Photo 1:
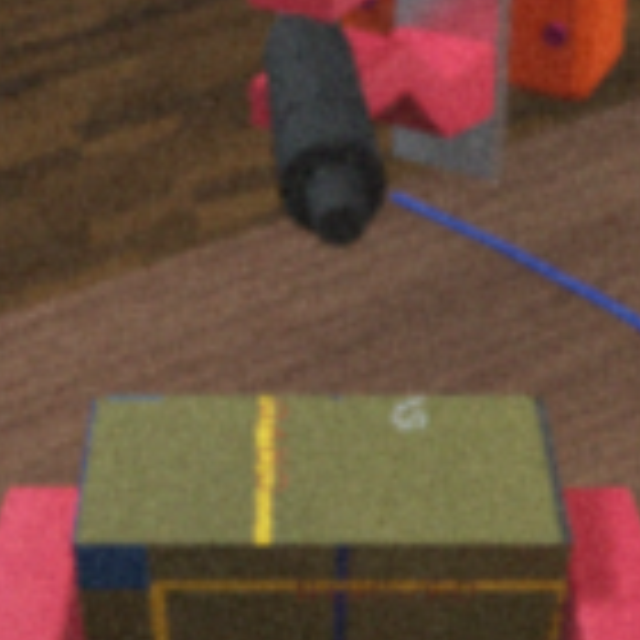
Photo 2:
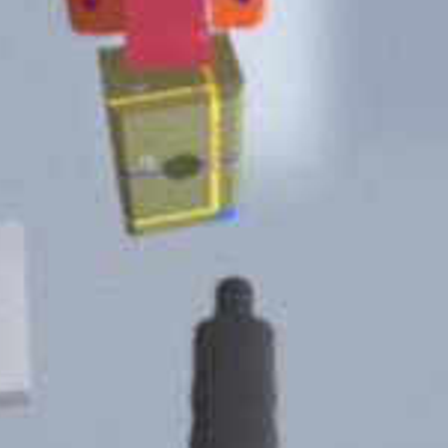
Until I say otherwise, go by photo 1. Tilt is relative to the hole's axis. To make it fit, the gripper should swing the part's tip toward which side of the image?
Left
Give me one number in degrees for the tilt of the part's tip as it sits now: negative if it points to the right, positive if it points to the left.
-4.2°
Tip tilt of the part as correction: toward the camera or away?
As correction, the tip should be tilted 13.1° away from the camera.
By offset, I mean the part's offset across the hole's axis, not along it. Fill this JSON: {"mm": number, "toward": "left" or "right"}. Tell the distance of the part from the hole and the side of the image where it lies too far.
{"mm": 2, "toward": "right"}
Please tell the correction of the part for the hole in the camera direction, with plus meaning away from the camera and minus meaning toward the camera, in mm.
+3 mm
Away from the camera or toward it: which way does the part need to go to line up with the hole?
away
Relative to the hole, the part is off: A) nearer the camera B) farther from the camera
A
